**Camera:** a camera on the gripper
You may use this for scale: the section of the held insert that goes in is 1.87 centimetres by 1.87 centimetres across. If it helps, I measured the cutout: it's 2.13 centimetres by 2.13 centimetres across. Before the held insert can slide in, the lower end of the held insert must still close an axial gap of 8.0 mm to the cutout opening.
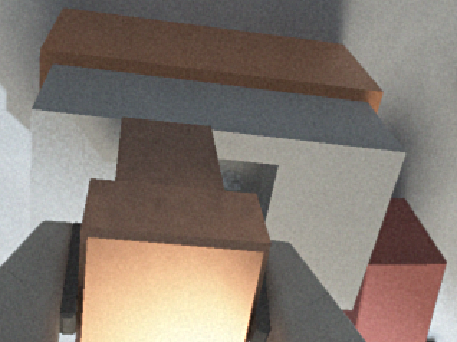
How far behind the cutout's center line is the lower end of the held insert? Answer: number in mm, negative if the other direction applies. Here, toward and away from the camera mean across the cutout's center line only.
-15.6

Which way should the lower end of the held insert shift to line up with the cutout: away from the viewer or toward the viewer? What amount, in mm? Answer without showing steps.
15.6 mm away

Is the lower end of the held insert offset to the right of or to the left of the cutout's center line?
left

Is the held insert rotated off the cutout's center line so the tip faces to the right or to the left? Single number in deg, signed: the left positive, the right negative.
1

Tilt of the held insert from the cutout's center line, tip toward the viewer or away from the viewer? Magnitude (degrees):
1° away

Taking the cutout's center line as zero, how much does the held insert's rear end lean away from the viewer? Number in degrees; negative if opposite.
-1
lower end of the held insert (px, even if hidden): (161, 161)
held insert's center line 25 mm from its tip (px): (163, 217)
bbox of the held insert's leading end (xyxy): [119, 119, 206, 199]
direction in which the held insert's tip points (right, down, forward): [-0.03, -0.52, 0.85]
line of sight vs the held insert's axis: 24°
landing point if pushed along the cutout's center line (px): (161, 146)
